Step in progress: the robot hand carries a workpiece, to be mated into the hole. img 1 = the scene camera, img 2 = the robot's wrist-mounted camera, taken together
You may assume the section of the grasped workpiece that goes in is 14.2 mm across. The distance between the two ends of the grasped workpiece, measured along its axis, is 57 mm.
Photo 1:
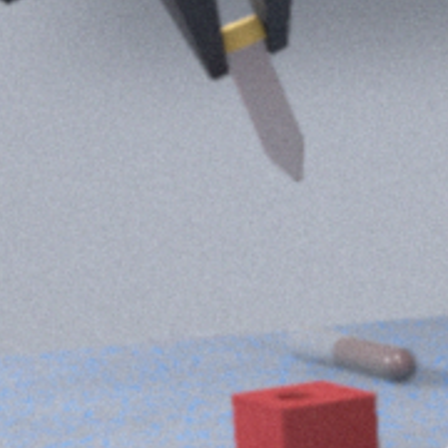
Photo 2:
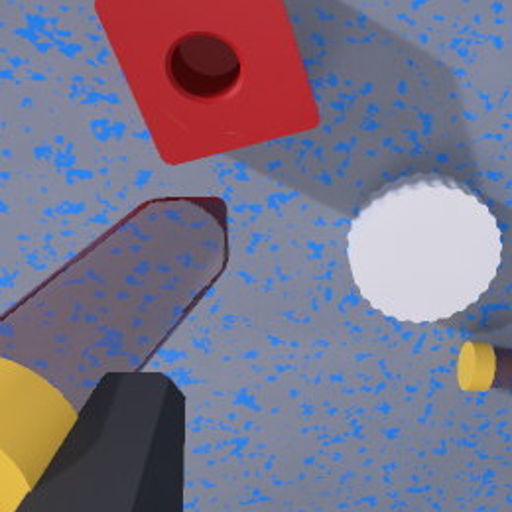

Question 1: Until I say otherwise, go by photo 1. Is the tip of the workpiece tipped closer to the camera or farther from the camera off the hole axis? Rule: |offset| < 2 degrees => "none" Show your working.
If it were straight, the workpiece would be seen about 88° from end-on
It's seen about 81° from end-on
Its tail end leans 88 - 81 = 7° closer to the camera, so its tip points farther from the camera
So: Farther
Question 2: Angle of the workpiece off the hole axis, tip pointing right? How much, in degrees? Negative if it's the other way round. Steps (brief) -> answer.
Tip at (299, 180)
50 mm back along its center line: (241, 45)
If it were straight, that would be at (290, 33)
The difference has a component of 49.1 px left
At about 2.93 px/mm, that's 49.1 / 2.93 = 16.8 mm
Its tail end leans asin(16.8 / 50) = 20° that way, so its tip points right
So: 20
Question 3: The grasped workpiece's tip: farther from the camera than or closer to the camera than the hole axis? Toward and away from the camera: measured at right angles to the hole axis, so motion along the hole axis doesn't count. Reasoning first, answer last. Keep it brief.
Photo 1: tip at (299, 180), hole at (297, 394)
Photo 2: tip at (215, 206), hole at (206, 68)
Let g be the gap along the axis, d the offset away from photo 1's camera, and s the offset to the right in photo 1
s ≈ 5.2 mm
In photo 1 it looks 74.5 mm out along the axis: 0.98 g + 0.17 d = 74.5
In photo 2 it looks 20.2 mm out along the axis: 0.22 g - 0.97 d - 0.03 s = 20.2
Solving: g = 76.6 mm, d = -3.6 mm
So: Closer
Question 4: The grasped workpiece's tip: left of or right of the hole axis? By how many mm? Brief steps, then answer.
Tip at (299, 180), hole at (297, 394)
Gap along the axis ≈ 76.3 mm
Pushed straight in, it lands at (312, 395)
Its miss has a component of 14.5 px right
Scale that way ≈ 2.81 px/mm
Offset = 14.5 / 2.81 = 5.2 mm
So: Right, 5.2 mm
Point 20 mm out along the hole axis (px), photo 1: (294, 339)
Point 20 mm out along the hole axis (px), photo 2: (201, 88)
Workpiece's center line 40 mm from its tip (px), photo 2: (55, 363)
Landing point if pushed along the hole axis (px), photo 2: (226, 87)
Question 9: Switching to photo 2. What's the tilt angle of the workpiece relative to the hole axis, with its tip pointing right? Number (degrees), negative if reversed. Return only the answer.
21
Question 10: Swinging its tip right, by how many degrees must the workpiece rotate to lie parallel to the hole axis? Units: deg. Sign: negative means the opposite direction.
-21
